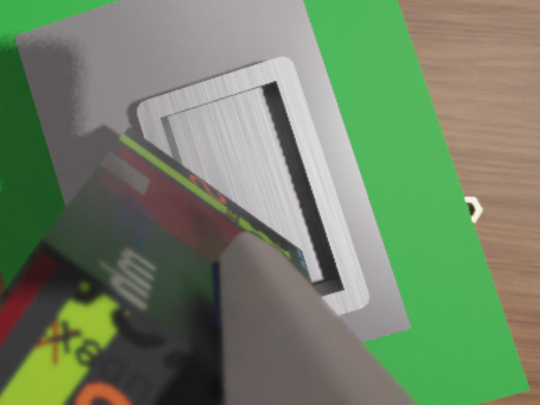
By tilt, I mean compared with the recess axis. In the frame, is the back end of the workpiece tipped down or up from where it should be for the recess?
down
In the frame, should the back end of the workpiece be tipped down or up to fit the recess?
up
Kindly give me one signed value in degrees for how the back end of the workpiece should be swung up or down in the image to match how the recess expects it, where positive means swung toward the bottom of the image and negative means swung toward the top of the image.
-7.2°
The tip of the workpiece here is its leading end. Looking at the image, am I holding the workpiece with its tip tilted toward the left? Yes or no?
Yes
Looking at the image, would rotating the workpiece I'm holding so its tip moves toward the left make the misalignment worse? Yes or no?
Yes
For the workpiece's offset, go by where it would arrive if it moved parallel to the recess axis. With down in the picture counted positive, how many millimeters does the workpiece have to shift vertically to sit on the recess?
-4 mm
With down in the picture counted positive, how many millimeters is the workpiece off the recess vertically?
4 mm
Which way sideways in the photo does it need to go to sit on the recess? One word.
right
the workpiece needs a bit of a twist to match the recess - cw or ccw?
cw
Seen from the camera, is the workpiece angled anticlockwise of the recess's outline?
Yes
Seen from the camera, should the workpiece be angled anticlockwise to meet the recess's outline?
No
